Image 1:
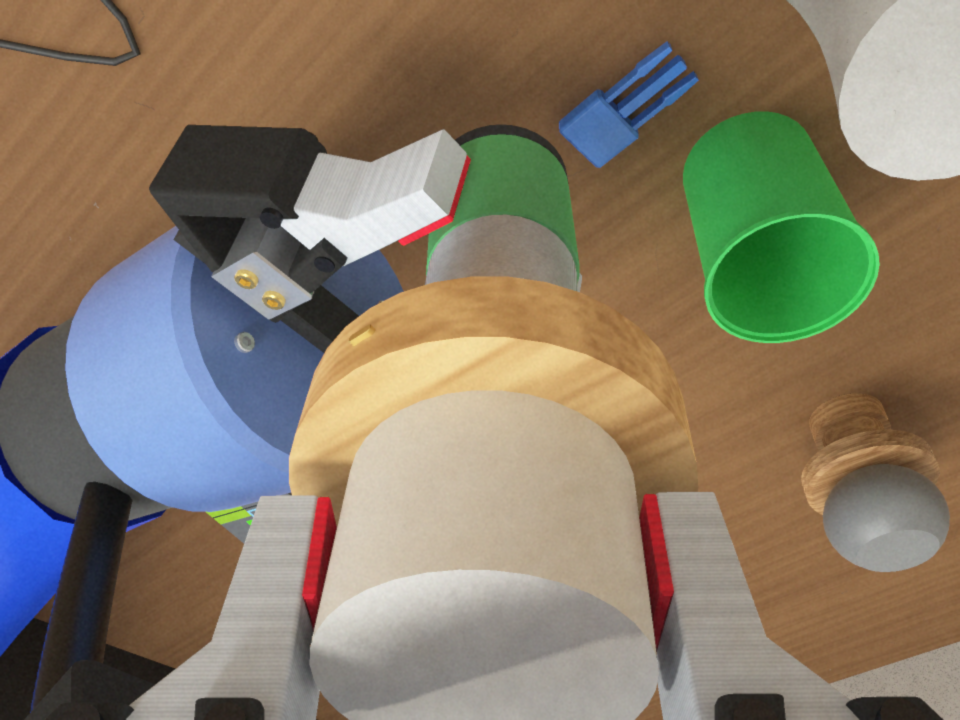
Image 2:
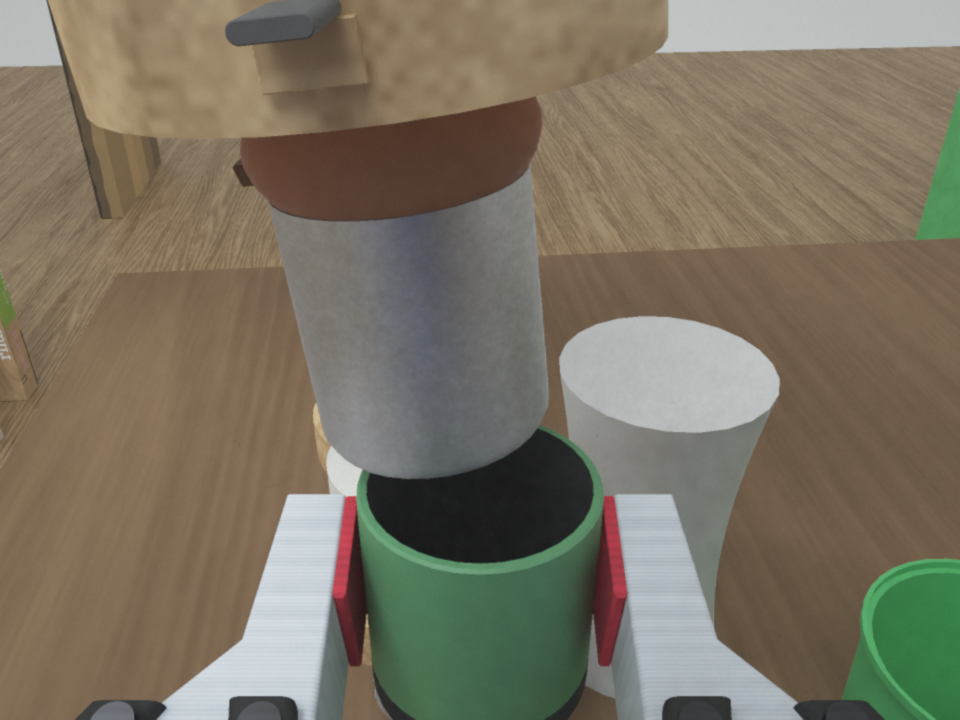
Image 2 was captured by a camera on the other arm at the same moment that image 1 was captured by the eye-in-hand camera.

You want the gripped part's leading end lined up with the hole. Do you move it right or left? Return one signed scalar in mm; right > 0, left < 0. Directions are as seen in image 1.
0.2
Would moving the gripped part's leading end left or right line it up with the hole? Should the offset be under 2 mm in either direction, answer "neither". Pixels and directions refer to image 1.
neither
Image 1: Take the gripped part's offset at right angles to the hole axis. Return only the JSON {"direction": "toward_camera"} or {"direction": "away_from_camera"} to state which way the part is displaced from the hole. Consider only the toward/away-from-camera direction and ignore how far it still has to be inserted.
{"direction": "toward_camera"}
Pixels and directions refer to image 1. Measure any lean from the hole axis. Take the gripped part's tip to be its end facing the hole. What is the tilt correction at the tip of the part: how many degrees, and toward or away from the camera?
6° toward the camera
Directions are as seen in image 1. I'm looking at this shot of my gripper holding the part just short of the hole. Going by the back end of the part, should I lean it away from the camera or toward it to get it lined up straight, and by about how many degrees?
Away from the camera, 6°
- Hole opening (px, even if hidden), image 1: (502, 276)
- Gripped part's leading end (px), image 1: (501, 276)
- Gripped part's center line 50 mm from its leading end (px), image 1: (492, 462)
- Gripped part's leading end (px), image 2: (437, 412)
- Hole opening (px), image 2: (479, 482)
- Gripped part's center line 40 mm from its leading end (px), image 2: (386, 94)
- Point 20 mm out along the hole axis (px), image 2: (479, 348)
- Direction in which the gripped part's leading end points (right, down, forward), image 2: [0.11, 0.87, 0.49]
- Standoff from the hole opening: 8.3 mm
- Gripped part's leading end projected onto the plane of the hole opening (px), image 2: (438, 464)
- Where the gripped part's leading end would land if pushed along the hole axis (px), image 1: (501, 250)
